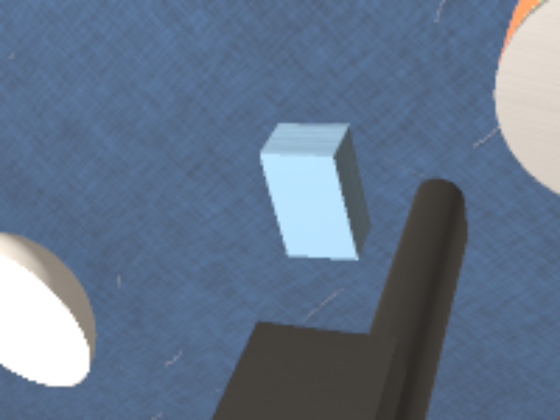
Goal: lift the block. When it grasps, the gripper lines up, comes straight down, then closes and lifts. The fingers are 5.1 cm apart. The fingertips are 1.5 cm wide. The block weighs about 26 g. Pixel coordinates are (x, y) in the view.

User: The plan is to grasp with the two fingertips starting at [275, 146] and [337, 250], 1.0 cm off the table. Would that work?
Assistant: No
